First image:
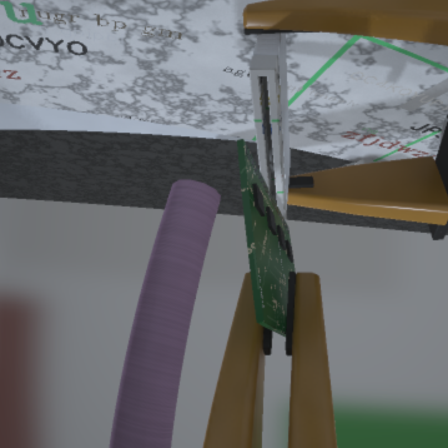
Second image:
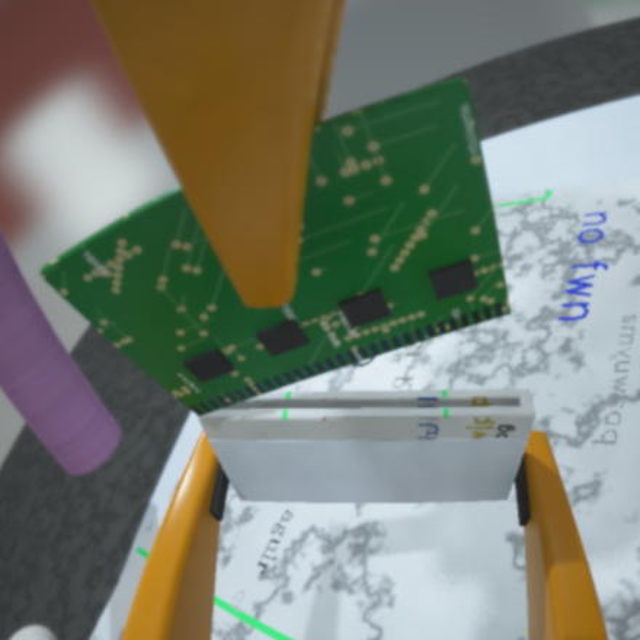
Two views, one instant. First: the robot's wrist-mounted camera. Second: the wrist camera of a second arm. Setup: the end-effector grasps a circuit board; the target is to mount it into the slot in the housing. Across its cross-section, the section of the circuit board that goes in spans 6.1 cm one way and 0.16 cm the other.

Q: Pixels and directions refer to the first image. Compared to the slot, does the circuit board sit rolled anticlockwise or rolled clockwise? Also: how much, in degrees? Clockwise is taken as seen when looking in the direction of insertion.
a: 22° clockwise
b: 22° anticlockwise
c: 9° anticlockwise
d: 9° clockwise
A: c

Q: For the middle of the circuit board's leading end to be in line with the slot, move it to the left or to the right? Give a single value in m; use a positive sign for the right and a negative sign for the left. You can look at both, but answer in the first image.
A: -0.0006

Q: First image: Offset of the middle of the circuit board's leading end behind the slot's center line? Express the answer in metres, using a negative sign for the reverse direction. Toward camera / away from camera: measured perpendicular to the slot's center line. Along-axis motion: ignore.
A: 0.0028

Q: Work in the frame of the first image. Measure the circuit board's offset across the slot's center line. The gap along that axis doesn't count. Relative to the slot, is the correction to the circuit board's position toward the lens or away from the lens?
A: Toward the lens

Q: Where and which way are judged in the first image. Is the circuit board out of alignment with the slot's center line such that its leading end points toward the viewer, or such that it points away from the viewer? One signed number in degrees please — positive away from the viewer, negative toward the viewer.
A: -14

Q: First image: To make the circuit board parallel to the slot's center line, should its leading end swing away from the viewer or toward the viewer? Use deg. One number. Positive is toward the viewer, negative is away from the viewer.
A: -14

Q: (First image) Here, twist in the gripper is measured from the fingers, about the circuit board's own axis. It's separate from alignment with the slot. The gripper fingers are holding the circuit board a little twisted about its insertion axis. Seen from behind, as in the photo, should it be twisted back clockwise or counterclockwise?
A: Clockwise

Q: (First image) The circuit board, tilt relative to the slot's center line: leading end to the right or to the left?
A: Left

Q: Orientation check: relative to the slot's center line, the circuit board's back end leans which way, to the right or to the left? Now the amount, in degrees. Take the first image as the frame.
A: Right, 12°
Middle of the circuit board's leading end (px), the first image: (268, 192)
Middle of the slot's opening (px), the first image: (269, 160)
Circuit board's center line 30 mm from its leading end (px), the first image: (281, 290)
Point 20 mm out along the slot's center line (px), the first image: (264, 210)
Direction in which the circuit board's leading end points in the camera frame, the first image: [-0.16, -0.93, 0.32]
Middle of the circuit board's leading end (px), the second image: (342, 364)
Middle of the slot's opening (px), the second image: (362, 403)
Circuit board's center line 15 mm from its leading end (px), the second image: (307, 312)
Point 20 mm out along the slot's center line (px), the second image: (355, 323)
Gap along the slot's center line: 0.0107 m
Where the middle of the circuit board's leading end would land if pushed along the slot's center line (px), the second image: (348, 403)
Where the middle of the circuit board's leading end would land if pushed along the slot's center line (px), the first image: (271, 166)
